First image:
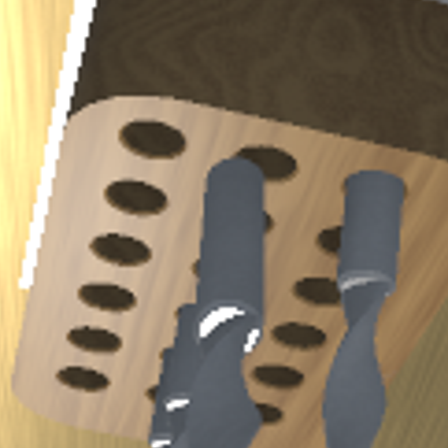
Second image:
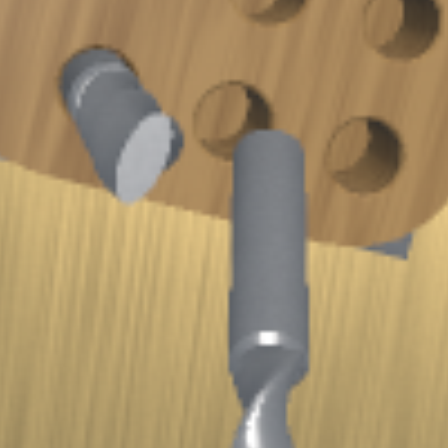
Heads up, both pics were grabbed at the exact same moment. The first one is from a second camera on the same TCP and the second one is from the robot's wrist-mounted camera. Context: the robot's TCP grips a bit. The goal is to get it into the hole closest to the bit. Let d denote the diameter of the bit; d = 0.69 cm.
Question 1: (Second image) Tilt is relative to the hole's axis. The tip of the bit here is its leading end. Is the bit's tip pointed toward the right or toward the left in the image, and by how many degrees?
Toward the right, 7.5°

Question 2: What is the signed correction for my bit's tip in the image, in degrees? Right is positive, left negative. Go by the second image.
-7.5°

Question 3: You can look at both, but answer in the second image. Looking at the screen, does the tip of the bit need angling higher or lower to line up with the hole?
Lower

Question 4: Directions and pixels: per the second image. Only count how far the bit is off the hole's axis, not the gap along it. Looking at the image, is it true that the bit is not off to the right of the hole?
No

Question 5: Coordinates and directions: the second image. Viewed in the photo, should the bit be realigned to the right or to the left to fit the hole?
Left

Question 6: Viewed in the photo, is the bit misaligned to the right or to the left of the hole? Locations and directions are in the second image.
Right

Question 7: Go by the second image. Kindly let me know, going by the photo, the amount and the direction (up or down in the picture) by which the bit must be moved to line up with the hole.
Up, 2.5 mm

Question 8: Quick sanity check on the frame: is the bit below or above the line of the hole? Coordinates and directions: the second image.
Below
